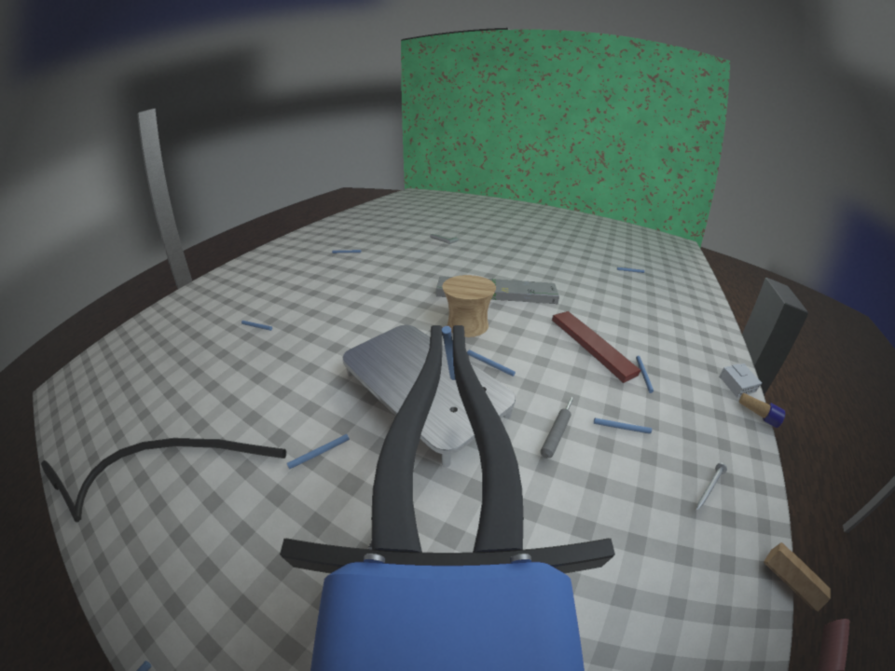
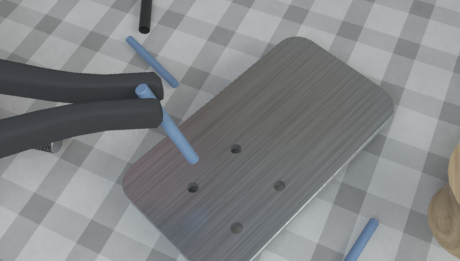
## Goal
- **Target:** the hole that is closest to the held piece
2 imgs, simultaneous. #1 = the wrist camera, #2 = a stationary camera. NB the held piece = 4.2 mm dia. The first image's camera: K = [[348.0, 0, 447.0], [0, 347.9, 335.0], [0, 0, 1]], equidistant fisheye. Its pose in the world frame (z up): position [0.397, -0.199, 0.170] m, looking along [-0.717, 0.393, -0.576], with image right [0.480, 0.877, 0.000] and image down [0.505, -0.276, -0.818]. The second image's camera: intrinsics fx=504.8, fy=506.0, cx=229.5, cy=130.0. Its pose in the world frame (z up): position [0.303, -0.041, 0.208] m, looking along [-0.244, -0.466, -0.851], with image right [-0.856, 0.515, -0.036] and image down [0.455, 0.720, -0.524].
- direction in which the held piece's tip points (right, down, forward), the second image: [0.33, 0.56, 0.76]
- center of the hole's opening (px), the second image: (192, 187)
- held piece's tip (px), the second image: (193, 159)
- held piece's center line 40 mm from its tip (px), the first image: (446, 332)
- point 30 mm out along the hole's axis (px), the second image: (184, 151)
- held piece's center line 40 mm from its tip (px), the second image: (144, 93)
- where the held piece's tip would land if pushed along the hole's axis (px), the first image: (453, 406)
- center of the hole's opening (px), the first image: (453, 409)
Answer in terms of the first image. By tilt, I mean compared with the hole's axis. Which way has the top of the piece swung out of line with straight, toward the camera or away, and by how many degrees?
Toward the camera, 17°
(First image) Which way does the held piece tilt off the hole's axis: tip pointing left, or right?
right
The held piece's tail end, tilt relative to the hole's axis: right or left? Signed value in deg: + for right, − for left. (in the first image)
-5
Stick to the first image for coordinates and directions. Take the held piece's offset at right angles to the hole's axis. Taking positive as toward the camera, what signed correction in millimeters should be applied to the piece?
+3 mm
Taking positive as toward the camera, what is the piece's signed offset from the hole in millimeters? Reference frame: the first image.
-3 mm
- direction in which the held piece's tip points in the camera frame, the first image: [0.10, 0.61, 0.79]
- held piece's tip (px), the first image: (453, 377)
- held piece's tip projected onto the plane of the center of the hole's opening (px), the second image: (199, 186)
